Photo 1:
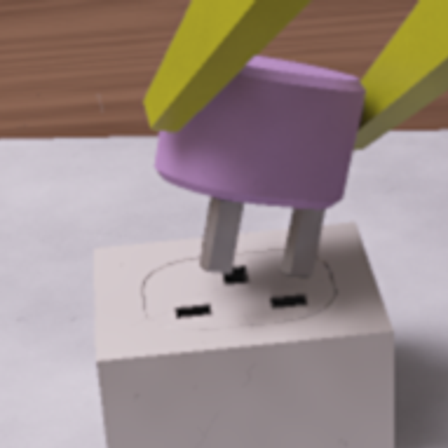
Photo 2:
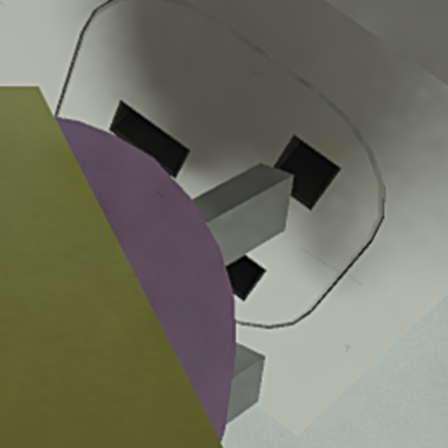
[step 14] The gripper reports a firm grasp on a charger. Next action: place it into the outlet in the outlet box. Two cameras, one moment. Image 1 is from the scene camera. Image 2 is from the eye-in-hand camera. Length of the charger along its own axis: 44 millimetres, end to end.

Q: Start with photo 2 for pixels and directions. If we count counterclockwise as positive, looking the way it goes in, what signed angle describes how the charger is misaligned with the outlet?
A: 27°
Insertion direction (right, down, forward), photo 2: [0.61, -0.69, 0.40]
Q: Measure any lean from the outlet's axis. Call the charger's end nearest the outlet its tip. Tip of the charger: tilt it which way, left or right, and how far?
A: 14° to the left
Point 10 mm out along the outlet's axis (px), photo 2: [151, 232]
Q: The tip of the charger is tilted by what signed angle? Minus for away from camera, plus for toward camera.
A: -14°
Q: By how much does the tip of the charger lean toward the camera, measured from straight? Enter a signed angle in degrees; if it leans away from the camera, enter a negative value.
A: -14°
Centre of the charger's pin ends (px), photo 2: [192, 256]
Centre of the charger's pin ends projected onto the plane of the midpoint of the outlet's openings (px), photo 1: [235, 298]
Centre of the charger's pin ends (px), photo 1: [233, 263]
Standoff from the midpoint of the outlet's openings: 8.8 mm
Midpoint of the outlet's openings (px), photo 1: [237, 288]
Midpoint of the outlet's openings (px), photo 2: [200, 177]
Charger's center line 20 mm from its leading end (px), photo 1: [250, 174]
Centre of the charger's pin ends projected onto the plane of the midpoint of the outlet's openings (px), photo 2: [233, 207]
